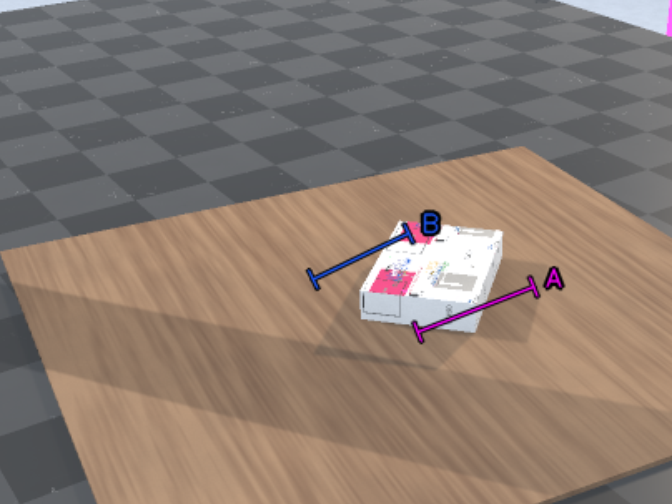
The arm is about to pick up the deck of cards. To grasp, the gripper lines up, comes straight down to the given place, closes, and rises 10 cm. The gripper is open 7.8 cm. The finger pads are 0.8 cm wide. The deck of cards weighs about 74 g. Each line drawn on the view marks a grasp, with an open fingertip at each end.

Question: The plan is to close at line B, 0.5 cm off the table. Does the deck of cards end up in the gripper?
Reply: No.
